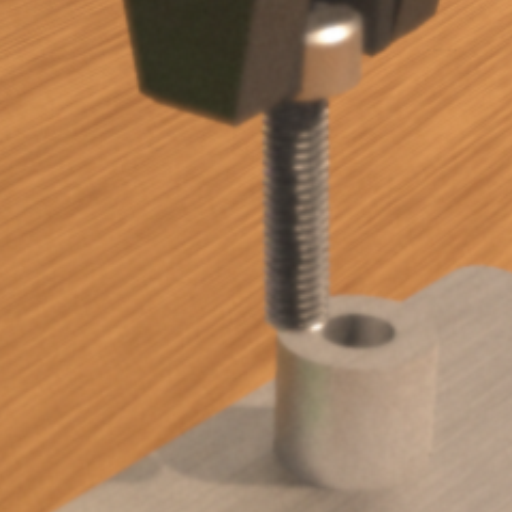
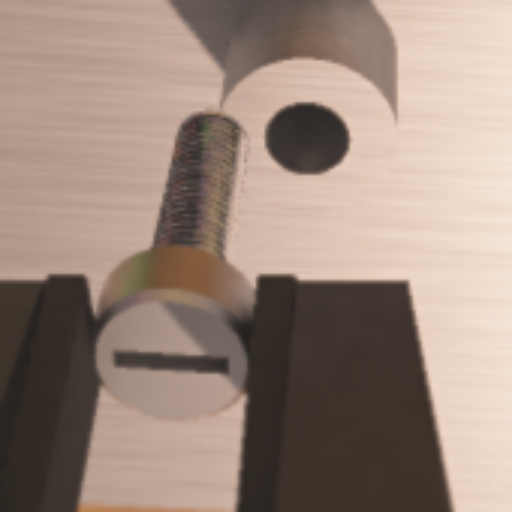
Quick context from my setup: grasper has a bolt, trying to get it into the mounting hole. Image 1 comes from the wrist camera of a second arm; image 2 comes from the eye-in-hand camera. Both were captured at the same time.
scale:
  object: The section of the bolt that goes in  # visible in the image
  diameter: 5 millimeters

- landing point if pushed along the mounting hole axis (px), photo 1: (295, 354)
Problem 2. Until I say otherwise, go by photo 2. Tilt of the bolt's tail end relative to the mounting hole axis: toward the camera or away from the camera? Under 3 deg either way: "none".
none
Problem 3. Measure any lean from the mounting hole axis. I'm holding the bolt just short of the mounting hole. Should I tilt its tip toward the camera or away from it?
Toward the camera.
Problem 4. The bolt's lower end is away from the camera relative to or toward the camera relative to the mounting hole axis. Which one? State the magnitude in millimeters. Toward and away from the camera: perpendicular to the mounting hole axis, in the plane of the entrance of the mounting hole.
toward, 1 mm
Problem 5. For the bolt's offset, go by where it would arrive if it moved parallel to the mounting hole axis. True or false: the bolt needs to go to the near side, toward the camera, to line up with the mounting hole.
False
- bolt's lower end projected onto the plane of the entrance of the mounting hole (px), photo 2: (216, 117)
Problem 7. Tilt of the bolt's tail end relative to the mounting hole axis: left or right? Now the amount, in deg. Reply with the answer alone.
left, 1 deg
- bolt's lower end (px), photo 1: (296, 320)
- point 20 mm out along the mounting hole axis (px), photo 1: (369, 89)
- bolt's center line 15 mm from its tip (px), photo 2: (188, 269)
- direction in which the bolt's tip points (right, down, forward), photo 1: [0.04, 0.88, 0.47]
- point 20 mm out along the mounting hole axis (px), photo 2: (294, 320)
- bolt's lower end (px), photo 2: (212, 140)
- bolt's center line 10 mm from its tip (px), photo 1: (295, 198)
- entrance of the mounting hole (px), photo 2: (307, 139)
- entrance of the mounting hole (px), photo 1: (357, 331)
